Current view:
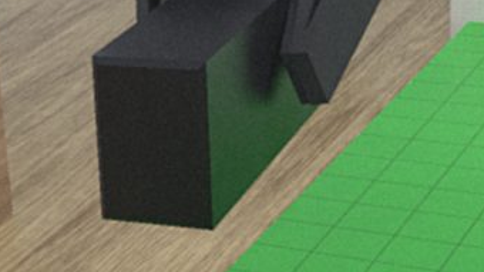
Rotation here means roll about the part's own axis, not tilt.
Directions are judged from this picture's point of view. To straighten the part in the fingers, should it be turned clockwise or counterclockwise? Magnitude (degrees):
counterclockwise, 8 degrees
